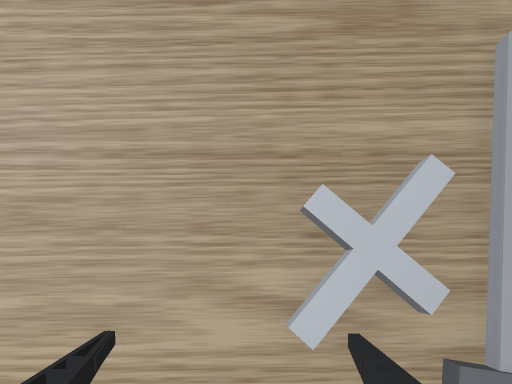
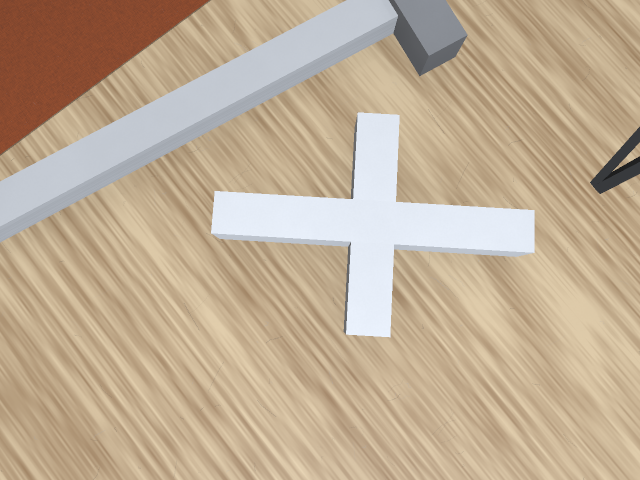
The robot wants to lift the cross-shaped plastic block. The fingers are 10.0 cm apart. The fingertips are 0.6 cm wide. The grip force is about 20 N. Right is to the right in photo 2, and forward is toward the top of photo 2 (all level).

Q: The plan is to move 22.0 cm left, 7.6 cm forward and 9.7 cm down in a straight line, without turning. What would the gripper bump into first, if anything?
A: Nothing
